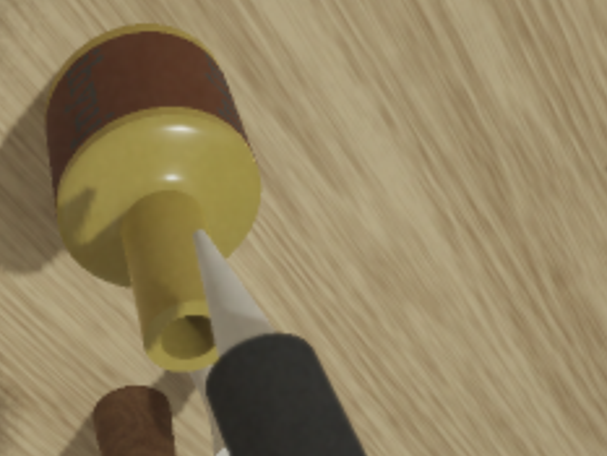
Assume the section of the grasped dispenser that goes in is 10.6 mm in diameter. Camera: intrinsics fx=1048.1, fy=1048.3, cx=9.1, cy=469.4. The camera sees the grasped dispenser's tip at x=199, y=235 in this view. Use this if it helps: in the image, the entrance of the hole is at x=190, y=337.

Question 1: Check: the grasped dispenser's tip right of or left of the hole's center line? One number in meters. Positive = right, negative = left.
+0.0060

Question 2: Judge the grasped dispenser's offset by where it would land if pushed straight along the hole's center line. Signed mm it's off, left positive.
-6.0 mm

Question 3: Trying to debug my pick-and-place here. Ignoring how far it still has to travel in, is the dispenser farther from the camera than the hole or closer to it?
Closer

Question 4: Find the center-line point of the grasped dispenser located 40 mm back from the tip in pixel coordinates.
x=271, y=400

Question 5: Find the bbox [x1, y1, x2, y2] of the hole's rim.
[160, 314, 219, 359]

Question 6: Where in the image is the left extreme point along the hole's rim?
x=161, y=345

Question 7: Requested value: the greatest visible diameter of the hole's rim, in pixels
60 px

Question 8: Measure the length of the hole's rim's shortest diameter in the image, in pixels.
43 px

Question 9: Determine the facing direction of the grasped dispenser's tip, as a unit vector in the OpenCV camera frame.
[-0.14, -0.74, 0.66]

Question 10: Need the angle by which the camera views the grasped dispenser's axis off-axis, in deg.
39°

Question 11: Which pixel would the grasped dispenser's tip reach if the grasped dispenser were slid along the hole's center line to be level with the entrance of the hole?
x=197, y=228

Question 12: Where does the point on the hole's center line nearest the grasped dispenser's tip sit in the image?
x=191, y=344
